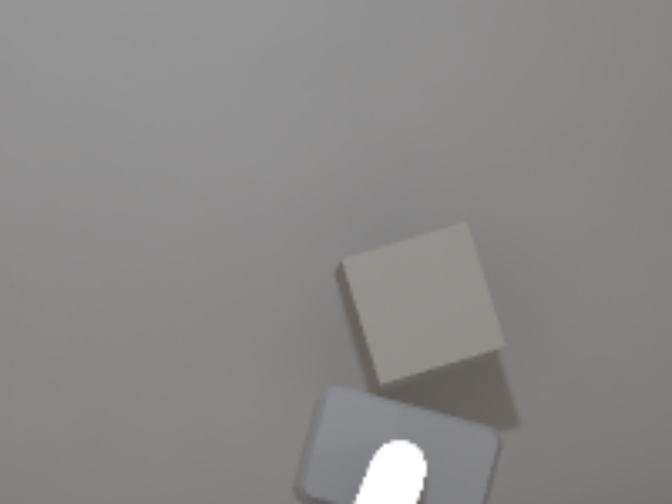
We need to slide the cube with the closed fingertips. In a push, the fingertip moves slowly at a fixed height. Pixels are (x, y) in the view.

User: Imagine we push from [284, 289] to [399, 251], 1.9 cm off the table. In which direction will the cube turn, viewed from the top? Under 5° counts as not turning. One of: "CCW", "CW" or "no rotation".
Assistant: CW
